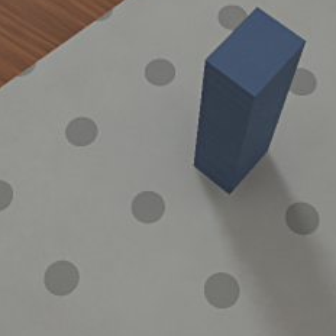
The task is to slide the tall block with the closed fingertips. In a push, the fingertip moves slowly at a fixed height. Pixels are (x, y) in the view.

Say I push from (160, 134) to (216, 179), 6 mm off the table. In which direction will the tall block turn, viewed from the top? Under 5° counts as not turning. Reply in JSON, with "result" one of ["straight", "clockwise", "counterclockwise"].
{"result": "counterclockwise"}

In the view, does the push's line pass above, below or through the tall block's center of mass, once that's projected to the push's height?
Below it
